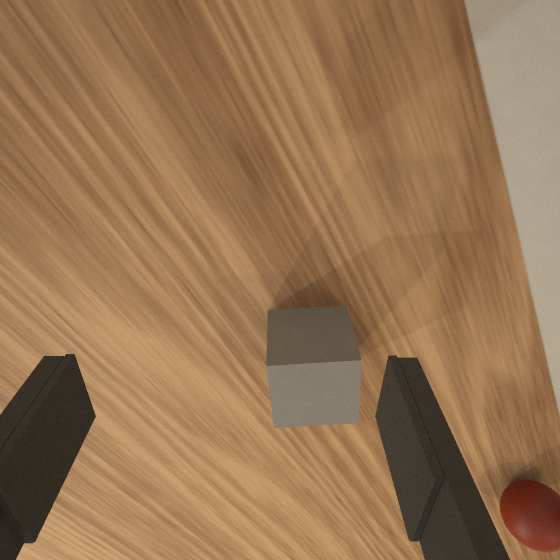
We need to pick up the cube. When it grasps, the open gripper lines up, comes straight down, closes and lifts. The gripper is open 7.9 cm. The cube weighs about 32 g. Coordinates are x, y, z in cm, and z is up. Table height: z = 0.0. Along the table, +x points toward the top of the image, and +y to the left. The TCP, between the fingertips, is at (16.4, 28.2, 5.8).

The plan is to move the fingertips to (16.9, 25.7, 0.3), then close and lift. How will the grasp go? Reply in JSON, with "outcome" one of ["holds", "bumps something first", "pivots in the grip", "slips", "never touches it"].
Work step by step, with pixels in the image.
Open fingertips: (208, 269) and (412, 271)
Their height above the table: 0.3 cm
Way in: clear.
Between the pads: nothing. They close 0.7 cm to the side of it.
Answer: {"outcome": "never touches it"}

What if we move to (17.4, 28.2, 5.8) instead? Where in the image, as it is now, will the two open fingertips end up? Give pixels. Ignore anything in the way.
(76, 357) and (386, 359)

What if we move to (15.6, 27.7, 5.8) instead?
(111, 407) and (393, 407)

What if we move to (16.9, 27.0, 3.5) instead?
(150, 320) and (401, 321)

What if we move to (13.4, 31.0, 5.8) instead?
(21, 456) and (278, 456)

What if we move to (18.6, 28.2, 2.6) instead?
(111, 256) and (366, 259)

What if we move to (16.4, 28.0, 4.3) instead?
(114, 349) and (376, 350)
